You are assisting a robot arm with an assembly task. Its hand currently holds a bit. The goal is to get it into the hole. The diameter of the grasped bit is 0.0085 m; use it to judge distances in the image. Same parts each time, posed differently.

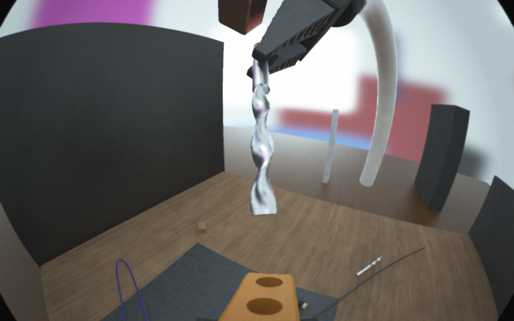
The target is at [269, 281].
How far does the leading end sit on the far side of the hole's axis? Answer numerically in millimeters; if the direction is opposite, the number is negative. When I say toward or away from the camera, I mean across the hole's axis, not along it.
0
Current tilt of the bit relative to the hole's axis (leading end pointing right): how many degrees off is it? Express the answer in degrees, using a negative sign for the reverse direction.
3
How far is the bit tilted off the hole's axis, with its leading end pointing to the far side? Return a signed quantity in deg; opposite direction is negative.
-12

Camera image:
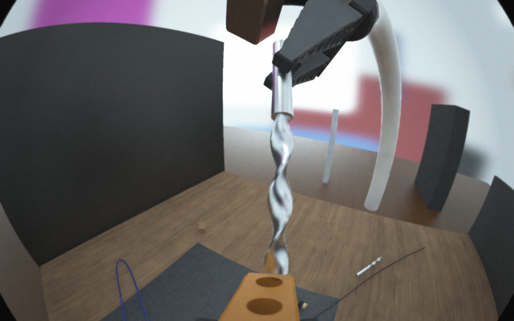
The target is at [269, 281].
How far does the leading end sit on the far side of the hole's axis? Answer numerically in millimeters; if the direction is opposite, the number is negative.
2
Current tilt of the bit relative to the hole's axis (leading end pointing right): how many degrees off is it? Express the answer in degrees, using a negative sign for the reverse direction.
-1
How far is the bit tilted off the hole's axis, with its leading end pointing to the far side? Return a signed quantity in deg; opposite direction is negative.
-1

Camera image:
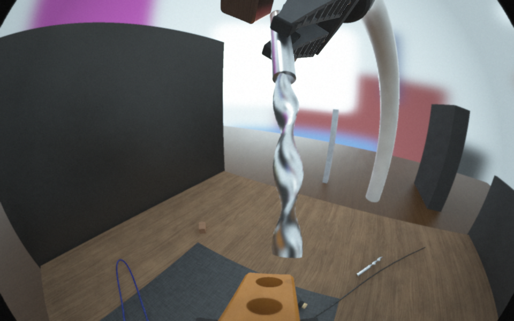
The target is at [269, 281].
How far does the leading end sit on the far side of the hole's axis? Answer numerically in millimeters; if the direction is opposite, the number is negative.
-8
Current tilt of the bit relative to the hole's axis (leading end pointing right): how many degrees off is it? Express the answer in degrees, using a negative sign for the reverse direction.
1
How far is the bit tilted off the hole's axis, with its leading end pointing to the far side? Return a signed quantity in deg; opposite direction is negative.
1

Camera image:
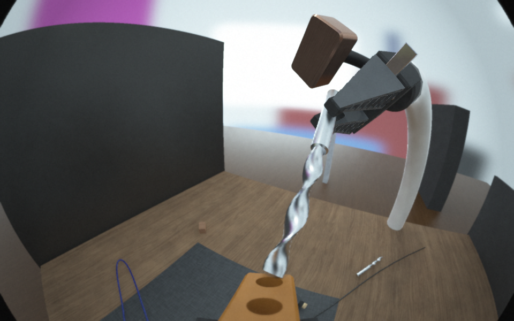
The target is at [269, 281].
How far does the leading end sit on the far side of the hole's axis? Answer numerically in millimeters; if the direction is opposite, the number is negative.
5
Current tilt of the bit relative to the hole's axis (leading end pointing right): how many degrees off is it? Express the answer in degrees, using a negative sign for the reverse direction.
-21
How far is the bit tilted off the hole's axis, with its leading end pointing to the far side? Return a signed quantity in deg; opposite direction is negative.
-16

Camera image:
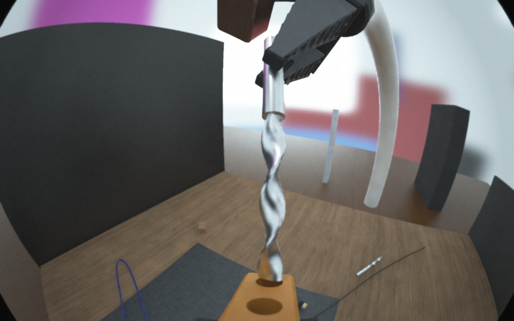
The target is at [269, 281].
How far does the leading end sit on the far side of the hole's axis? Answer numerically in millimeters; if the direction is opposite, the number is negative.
0
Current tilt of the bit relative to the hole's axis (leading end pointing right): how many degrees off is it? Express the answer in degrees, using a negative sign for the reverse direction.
0
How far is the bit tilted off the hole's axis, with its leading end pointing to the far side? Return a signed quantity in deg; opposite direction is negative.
0

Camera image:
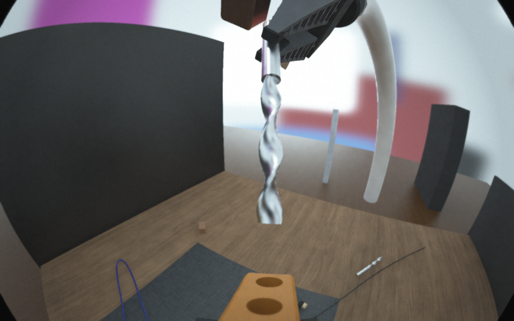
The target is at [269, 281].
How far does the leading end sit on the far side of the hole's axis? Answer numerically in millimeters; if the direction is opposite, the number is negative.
2
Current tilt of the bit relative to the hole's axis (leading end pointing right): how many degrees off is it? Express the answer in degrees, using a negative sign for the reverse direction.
0
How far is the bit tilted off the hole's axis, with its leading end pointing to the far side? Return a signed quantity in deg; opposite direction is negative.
0

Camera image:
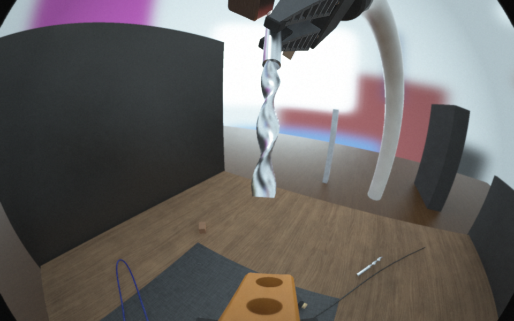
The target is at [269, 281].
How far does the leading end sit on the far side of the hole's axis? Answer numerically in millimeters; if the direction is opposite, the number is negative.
3
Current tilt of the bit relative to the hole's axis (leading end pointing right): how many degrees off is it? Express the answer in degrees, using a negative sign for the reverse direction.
-3
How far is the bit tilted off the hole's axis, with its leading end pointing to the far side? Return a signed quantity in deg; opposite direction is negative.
2

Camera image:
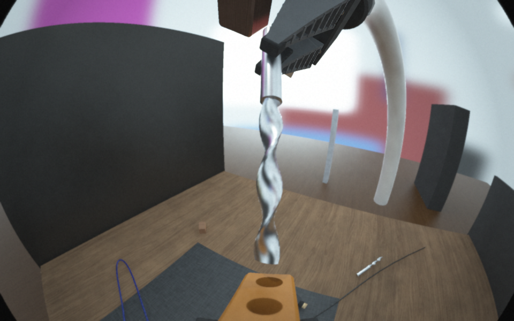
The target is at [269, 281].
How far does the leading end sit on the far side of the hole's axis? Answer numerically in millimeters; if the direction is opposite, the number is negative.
0
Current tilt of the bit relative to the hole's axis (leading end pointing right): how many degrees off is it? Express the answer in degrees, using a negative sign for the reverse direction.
0
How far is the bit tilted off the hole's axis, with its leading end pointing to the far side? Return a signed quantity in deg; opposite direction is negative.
1
